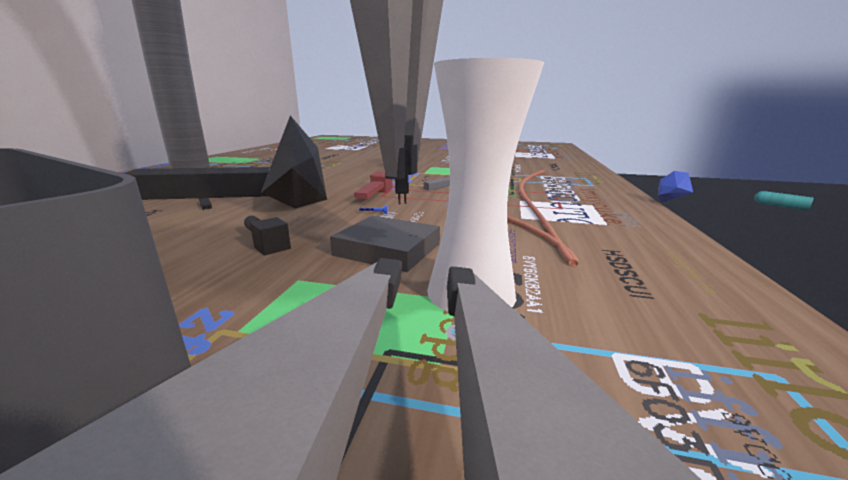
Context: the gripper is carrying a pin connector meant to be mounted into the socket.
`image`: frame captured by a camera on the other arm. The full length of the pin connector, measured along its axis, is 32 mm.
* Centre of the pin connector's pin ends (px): [402, 203]
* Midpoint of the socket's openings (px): [413, 235]
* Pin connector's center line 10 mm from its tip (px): [401, 187]
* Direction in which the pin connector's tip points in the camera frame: [0.02, 0.94, 0.34]
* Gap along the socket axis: 21 mm
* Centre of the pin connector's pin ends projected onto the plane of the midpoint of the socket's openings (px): [402, 236]

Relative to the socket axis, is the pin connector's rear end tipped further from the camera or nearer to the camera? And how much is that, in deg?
Hard to tell from this view: probably between 13 deg nearer and 16 deg further. I'd look again from closer, or from another side.

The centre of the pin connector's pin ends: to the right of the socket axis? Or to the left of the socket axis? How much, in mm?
6 mm left

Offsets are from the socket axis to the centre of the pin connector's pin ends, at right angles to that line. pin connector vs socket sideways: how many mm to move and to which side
6 mm, right

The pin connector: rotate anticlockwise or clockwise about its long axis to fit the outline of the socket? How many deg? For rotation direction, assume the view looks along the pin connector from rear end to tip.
Can't tell exactly from this view: probably between 75 deg clockwise and 18 deg clockwise. I'd look again from closer, or from another side.

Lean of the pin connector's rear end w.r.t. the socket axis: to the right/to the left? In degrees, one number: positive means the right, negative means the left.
-2

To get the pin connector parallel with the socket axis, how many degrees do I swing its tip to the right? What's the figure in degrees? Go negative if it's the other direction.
-2

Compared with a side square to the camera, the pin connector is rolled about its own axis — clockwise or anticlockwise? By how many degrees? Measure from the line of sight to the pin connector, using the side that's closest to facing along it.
Hard to tell from this view: probably between 30 deg clockwise and 26 deg anticlockwise. A closer look or another angle would help.

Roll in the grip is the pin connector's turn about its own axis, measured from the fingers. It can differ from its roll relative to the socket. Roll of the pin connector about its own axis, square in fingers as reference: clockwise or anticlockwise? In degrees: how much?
Unclear from this view: probably between 9 deg anticlockwise and 65 deg anticlockwise. A closer look or another angle would help.
